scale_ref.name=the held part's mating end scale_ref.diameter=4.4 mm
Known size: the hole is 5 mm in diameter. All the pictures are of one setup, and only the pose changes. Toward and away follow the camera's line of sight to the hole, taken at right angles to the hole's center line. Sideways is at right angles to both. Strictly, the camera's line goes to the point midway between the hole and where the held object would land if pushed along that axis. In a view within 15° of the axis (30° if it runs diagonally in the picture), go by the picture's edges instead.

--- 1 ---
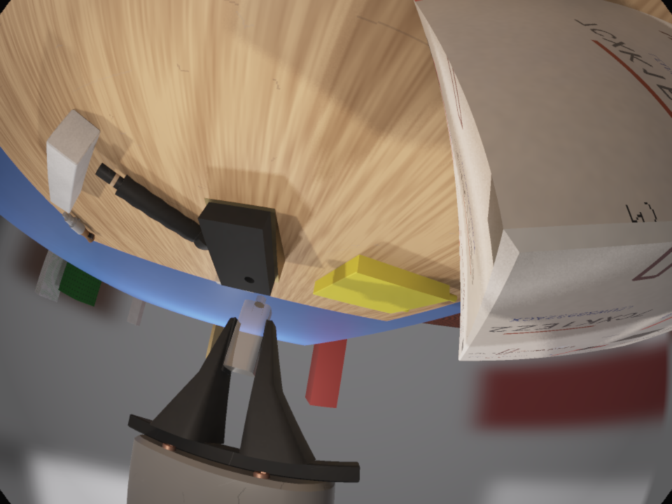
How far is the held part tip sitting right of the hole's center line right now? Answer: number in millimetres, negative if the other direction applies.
+8.0

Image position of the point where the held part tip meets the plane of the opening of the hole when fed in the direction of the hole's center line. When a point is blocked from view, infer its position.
(265, 284)

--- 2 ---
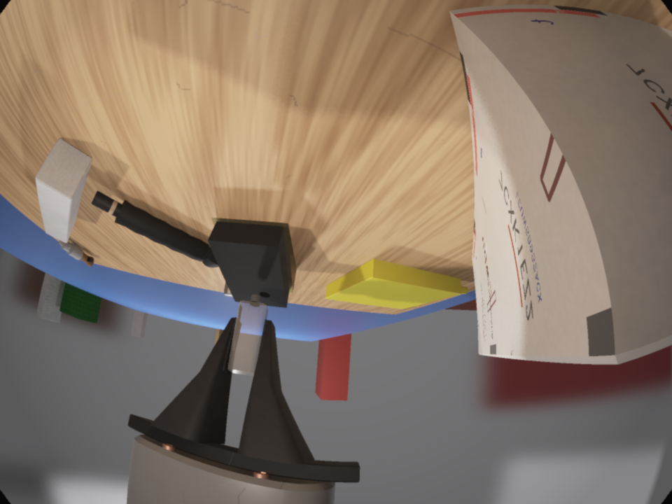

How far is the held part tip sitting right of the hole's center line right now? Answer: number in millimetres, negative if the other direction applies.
-3.6

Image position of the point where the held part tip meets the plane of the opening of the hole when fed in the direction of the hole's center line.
(257, 291)

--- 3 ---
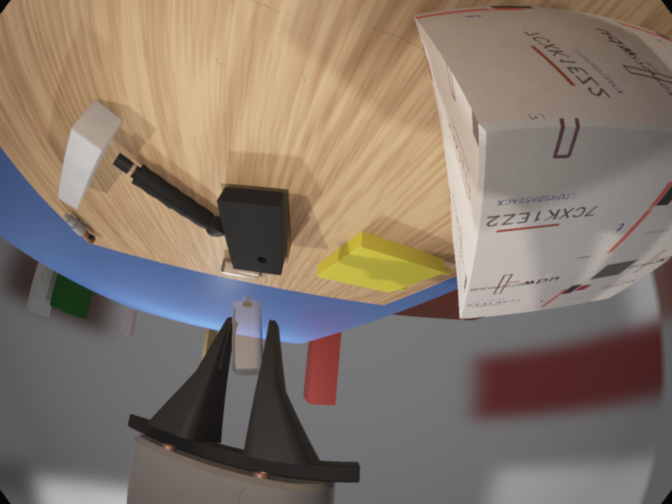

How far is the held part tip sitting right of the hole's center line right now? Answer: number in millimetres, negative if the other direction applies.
-2.1

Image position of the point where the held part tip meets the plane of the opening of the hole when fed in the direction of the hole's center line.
(257, 260)

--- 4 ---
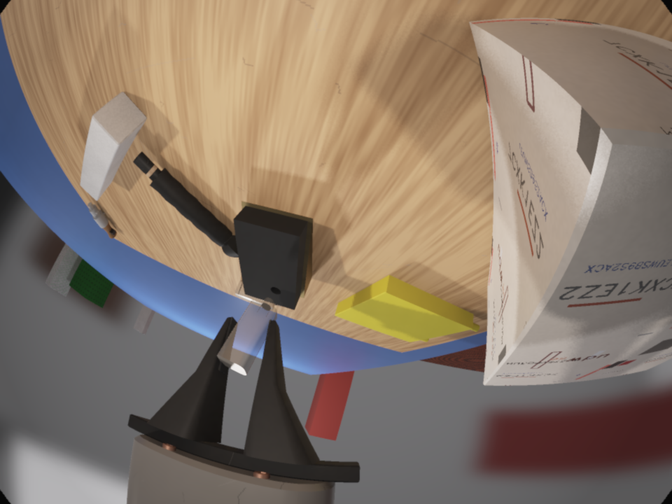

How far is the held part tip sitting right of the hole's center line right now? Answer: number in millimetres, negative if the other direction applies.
-0.4

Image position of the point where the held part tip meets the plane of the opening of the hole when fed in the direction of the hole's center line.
(274, 292)

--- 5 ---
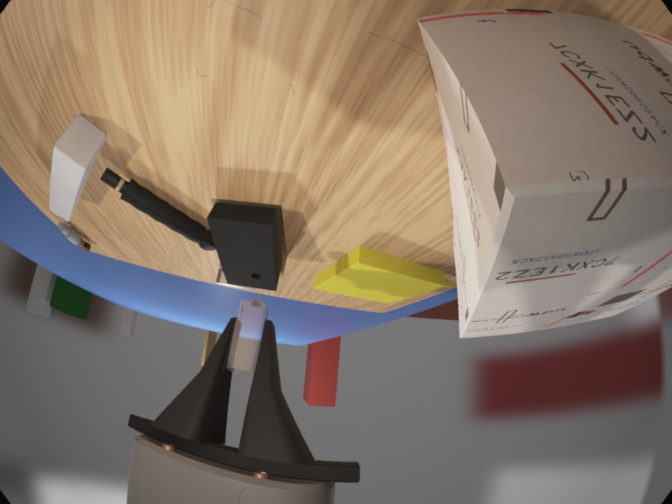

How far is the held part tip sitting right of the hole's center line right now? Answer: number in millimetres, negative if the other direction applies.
+3.1

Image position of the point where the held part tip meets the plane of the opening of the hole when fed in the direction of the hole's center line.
(263, 275)

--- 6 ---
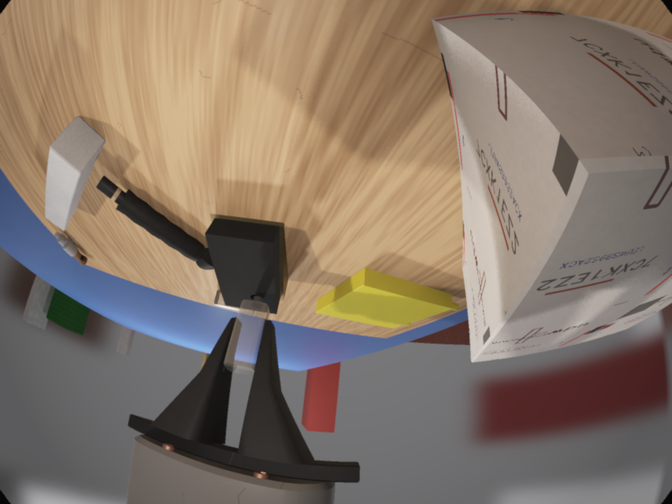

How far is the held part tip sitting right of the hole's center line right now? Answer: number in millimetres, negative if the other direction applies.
+1.3

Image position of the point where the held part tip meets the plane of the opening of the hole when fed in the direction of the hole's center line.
(258, 298)

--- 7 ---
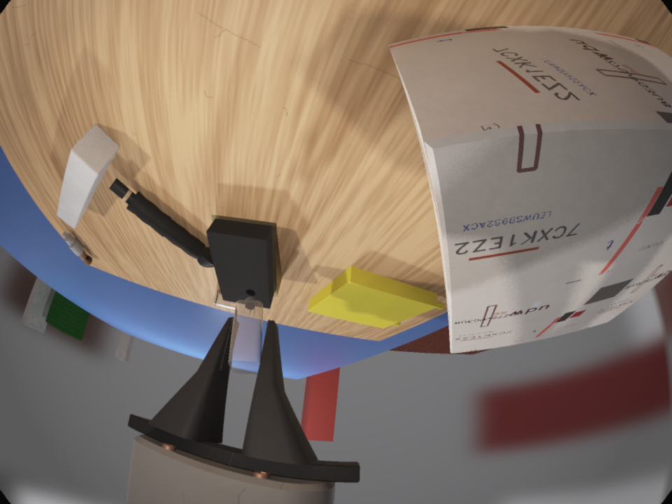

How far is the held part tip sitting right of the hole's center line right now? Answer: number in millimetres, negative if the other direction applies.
+1.1

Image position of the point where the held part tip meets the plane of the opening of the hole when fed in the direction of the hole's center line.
(255, 286)

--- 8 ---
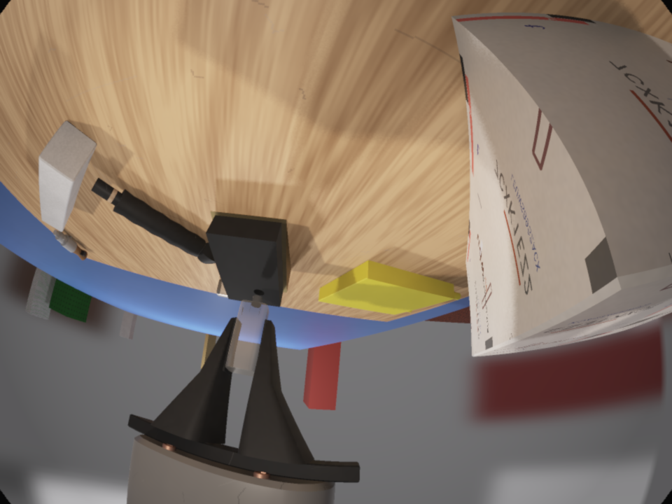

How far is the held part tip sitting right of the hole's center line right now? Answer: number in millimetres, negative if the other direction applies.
0.0

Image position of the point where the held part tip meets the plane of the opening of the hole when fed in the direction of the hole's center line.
(259, 292)
